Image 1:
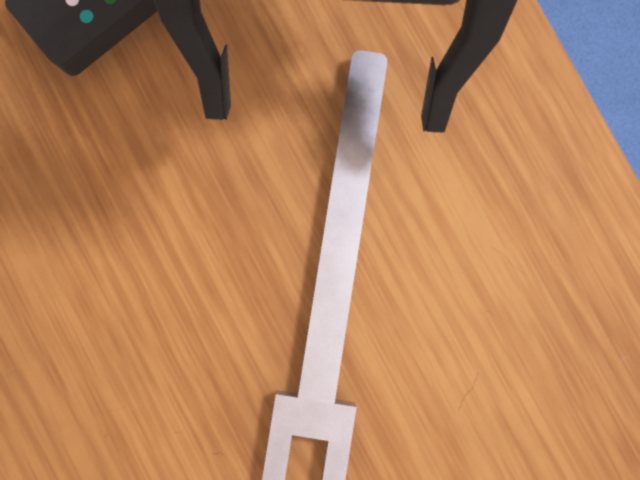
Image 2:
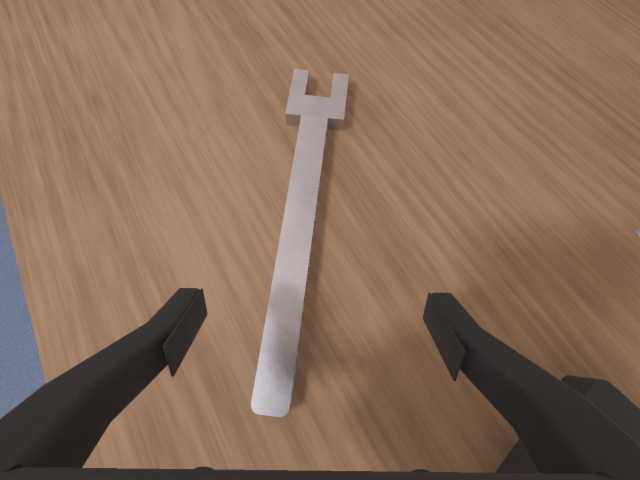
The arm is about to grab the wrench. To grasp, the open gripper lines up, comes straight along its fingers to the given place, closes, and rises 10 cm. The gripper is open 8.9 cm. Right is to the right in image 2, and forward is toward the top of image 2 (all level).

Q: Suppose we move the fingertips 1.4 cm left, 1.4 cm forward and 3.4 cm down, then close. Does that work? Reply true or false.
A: false
